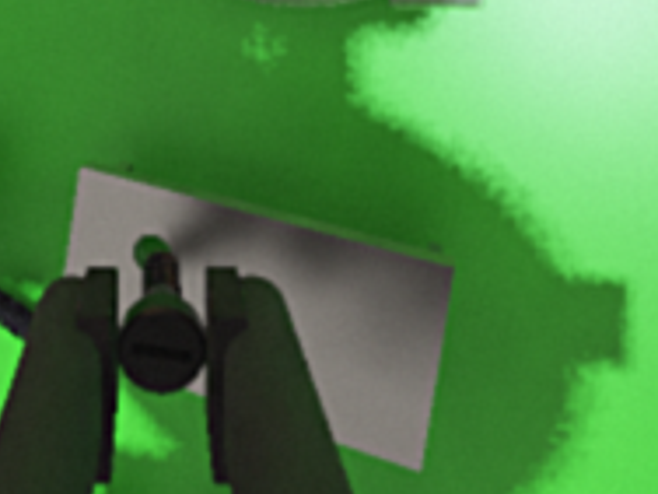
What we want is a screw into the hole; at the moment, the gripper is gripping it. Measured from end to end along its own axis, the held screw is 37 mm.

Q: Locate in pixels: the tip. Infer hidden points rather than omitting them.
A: (161, 267)

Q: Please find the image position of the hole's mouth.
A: (152, 254)

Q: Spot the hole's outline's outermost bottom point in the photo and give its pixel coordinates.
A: (152, 275)

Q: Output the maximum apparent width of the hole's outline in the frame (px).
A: 43

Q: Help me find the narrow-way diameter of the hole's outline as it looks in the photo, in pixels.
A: 37

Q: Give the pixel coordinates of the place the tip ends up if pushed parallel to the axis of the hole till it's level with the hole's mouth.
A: (170, 257)

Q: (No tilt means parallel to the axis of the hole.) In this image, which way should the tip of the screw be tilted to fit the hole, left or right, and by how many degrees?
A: Right, 20 degrees

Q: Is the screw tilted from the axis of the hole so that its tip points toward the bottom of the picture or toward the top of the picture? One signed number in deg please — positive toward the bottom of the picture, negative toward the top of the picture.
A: 0

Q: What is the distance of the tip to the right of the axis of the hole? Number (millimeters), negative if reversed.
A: 4.4

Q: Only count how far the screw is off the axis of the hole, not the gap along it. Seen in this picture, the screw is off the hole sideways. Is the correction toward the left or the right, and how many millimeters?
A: Toward the left, 4.4 mm

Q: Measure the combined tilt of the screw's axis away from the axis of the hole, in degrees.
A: 20

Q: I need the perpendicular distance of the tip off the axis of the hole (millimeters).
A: 4.4
